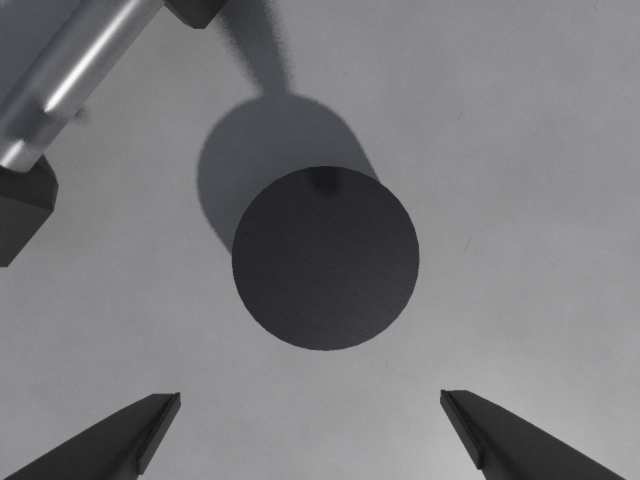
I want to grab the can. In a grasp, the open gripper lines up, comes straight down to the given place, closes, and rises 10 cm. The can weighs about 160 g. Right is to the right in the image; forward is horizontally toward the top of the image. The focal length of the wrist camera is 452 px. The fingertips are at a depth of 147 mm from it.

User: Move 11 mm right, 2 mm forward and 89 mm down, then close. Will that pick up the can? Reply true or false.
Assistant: false
